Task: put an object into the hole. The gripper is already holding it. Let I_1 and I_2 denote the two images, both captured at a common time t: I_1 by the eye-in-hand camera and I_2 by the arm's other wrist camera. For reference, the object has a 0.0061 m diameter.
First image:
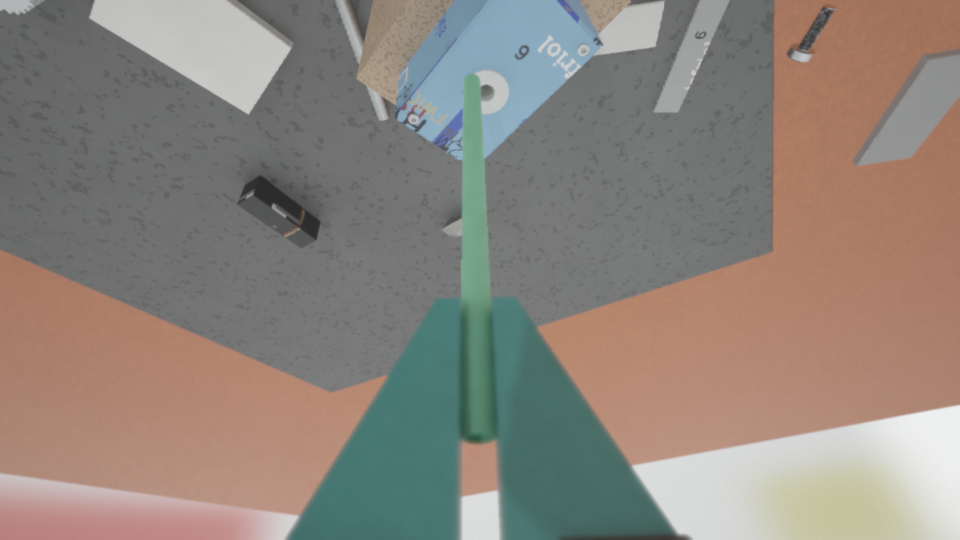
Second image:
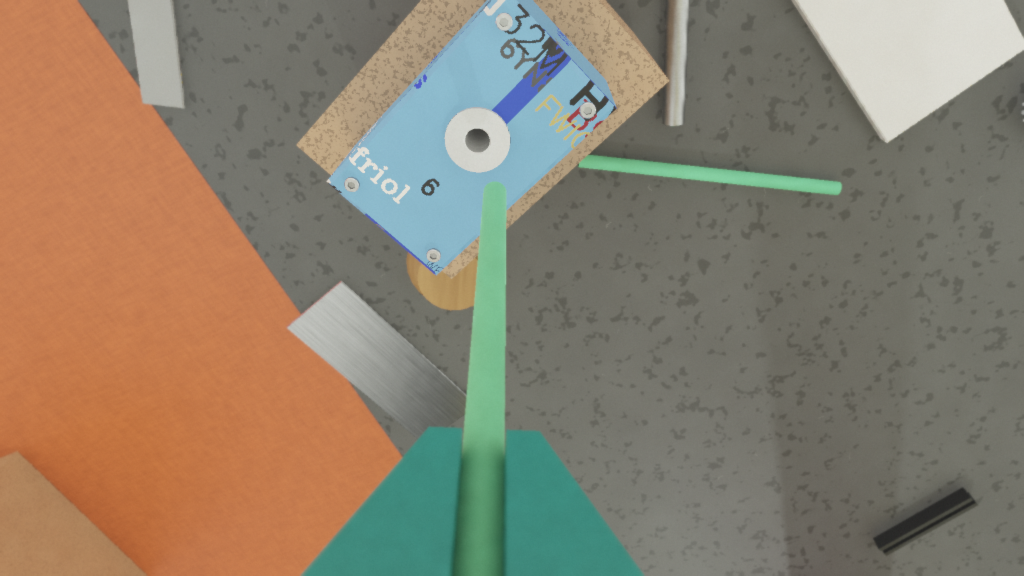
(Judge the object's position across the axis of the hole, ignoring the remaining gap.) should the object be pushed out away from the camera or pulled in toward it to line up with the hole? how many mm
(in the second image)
pulled in toward the camera, 9 mm
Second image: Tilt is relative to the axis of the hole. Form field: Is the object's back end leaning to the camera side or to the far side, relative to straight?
The back end leans 2° to the far side.
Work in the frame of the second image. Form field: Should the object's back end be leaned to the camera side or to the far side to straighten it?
The back end should be leaned 2° to the camera side.
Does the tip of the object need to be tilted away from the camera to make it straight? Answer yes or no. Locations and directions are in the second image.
yes
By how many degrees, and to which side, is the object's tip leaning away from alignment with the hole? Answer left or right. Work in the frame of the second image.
3 degrees, left
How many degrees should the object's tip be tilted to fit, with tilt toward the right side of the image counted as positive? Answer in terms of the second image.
3°
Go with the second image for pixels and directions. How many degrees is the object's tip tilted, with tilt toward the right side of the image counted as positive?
-3°
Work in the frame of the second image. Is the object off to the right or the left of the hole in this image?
The right
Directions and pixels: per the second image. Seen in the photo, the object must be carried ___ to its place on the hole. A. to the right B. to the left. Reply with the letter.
B
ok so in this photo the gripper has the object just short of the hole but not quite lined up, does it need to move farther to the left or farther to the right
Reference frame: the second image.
farther to the left
